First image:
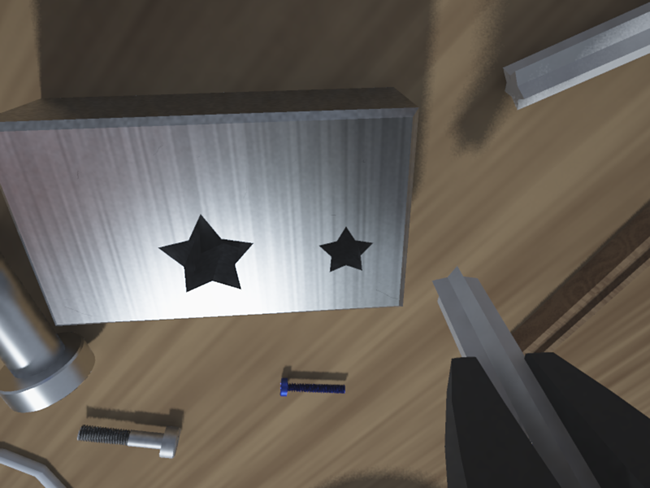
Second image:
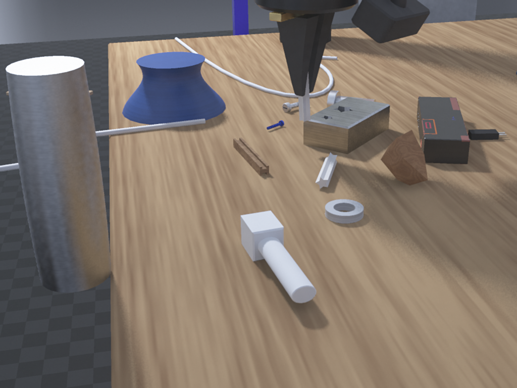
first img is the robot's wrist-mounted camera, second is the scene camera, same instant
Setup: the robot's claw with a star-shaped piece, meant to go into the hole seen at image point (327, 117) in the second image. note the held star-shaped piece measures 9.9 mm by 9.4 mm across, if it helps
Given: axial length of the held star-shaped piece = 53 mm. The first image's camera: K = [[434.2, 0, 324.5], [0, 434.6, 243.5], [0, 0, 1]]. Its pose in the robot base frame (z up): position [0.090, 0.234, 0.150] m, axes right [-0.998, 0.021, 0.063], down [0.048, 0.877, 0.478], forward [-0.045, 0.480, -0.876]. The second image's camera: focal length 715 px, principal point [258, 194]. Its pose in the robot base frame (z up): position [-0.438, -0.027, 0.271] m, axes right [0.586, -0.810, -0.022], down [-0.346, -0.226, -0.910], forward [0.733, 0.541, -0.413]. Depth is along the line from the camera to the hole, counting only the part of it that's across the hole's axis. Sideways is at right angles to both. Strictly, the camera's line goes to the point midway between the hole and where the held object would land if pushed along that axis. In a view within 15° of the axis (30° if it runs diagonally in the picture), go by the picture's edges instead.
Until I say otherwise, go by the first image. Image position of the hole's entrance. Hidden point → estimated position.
[346, 251]
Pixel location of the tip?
[453, 285]
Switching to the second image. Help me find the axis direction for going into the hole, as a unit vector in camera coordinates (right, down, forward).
[0.02, 0.91, 0.41]
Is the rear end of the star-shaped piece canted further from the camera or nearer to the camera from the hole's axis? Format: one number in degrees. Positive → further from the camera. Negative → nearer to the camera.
2
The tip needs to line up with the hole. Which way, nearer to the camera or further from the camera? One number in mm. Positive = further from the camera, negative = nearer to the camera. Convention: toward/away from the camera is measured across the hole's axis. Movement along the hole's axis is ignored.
15
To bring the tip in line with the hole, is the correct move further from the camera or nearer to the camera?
further
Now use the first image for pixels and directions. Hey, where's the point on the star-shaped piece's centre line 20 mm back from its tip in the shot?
[489, 355]
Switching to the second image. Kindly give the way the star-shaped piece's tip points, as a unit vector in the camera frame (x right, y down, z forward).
[0.08, 0.92, 0.38]
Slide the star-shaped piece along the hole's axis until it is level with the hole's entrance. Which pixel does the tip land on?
[305, 123]
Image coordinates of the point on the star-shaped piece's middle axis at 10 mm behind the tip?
[304, 108]
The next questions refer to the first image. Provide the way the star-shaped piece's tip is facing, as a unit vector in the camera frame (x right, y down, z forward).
[-0.07, -0.53, 0.84]
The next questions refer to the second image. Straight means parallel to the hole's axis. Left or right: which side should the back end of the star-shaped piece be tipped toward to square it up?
Right
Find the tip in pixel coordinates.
[305, 119]
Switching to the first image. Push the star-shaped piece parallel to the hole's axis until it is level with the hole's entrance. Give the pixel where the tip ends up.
[449, 278]
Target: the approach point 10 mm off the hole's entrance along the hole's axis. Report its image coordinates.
[351, 278]
